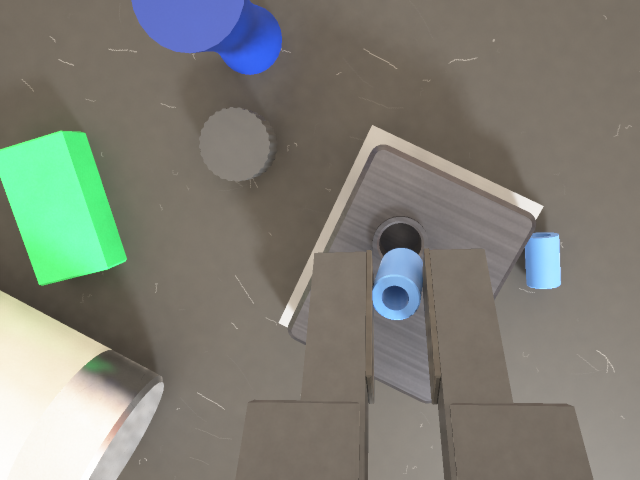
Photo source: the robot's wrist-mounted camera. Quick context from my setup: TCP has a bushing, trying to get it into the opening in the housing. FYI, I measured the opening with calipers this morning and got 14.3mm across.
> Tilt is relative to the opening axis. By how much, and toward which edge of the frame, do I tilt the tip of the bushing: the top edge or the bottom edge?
9° toward the bottom edge
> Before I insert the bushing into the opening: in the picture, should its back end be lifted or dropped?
Lifted
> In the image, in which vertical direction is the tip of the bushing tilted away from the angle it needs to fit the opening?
Up
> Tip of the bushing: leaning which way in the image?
Right
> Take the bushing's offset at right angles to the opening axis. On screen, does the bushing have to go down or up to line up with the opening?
Up
